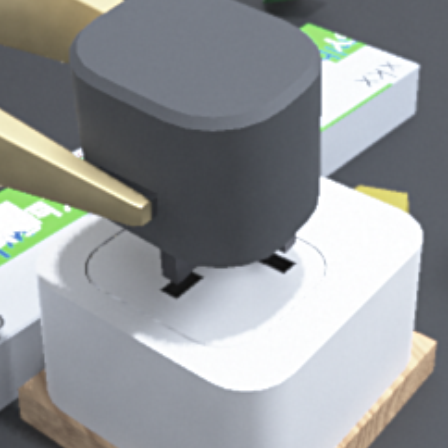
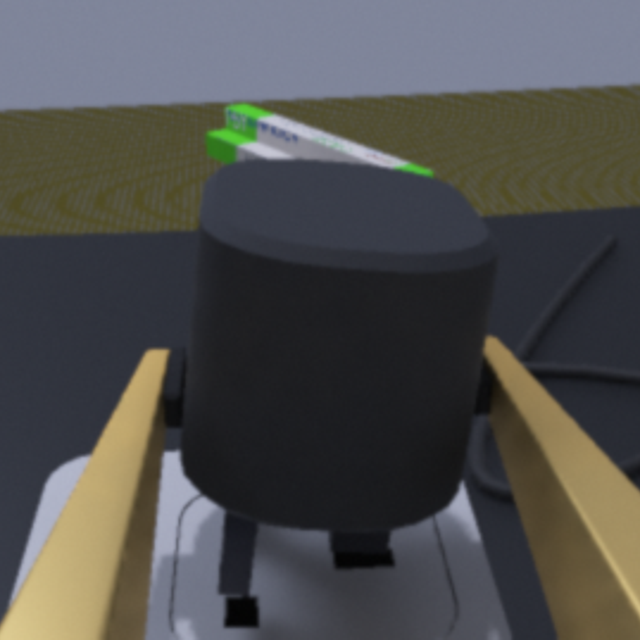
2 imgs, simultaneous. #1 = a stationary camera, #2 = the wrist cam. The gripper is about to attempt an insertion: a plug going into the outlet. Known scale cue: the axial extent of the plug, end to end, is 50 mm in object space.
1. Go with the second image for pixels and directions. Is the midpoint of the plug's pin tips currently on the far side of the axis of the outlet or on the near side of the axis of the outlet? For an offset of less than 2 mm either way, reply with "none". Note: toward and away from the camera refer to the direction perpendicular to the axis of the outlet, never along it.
none

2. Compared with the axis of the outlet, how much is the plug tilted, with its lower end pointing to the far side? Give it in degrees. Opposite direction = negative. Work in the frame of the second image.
-3

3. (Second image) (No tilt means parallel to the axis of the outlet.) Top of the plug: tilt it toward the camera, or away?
Toward

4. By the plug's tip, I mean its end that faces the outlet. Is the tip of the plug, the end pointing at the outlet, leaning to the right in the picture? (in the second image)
No

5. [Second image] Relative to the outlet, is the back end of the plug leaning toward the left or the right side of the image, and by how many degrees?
Toward the right side, 7 degrees
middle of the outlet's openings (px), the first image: (206, 264)
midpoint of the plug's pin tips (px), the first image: (207, 247)
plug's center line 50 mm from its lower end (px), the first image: (194, 46)
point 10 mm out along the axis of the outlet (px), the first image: (205, 224)
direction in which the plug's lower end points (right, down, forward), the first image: [0.02, 0.83, 0.56]
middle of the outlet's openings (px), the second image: (310, 561)
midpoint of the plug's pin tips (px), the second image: (303, 544)
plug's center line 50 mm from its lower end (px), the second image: (345, 200)
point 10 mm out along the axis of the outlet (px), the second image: (309, 503)
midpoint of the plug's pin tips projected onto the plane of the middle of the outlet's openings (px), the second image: (303, 564)
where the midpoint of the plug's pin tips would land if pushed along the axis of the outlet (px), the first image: (207, 261)

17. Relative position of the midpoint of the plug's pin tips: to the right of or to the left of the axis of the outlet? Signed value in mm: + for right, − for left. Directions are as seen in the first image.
0.2
